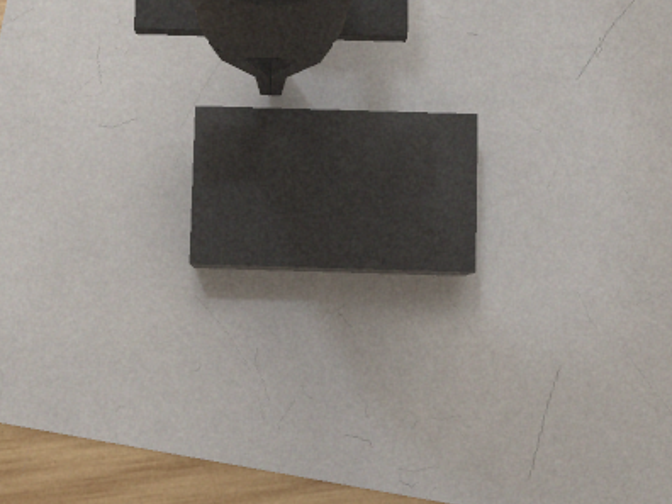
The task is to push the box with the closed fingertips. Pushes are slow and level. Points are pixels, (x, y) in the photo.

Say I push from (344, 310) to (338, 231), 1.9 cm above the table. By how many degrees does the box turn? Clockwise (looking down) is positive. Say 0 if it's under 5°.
0

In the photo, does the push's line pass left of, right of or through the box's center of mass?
Through it

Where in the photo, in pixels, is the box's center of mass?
(332, 192)

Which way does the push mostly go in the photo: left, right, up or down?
up
